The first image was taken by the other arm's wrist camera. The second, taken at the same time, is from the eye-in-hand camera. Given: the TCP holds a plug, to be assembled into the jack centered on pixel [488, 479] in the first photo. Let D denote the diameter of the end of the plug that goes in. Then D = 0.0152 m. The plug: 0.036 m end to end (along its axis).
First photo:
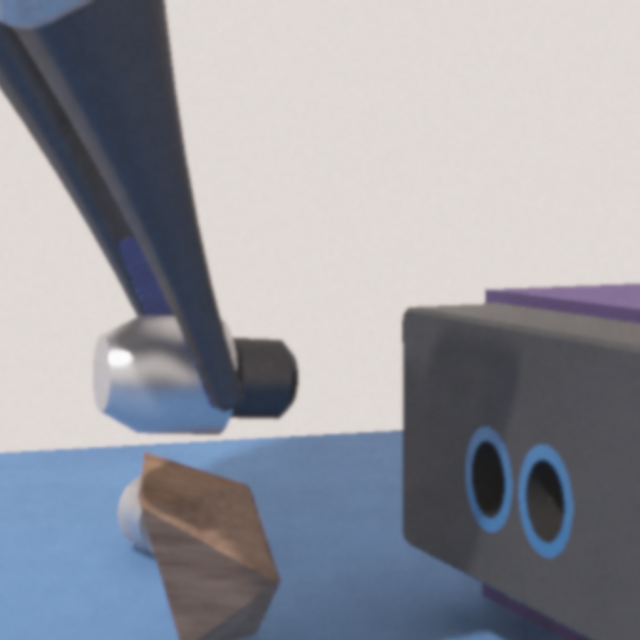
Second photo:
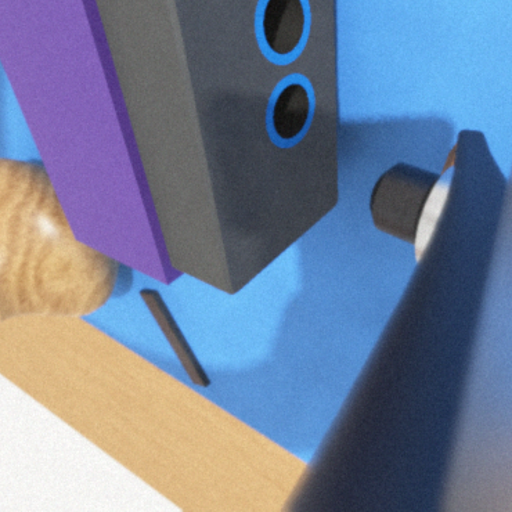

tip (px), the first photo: (289, 379)
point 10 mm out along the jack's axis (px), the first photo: (442, 483)
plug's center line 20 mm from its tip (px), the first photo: (187, 376)
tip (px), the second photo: (384, 193)
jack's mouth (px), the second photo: (291, 111)
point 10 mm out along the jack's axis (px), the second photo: (321, 120)
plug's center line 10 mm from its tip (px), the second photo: (425, 209)
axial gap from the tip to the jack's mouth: 41.7 mm
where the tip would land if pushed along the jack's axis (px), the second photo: (232, 143)
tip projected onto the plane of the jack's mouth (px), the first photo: (489, 368)

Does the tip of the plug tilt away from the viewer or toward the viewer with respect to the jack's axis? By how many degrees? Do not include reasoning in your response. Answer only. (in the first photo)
away, 2 degrees

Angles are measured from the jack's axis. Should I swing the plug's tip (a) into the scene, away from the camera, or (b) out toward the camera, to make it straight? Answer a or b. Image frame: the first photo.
b

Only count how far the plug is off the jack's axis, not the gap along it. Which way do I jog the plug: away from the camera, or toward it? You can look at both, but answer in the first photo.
away

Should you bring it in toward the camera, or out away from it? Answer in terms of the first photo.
Out away from it

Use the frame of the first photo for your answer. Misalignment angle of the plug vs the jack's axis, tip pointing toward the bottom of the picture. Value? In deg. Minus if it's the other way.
5

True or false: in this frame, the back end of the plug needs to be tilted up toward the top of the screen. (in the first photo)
False

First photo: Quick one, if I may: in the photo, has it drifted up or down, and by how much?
Up, 22.0 mm

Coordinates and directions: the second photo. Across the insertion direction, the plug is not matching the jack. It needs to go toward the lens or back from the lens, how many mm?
Back from the lens, 18.7 mm.

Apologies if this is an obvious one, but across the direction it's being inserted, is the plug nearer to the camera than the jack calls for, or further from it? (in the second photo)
nearer
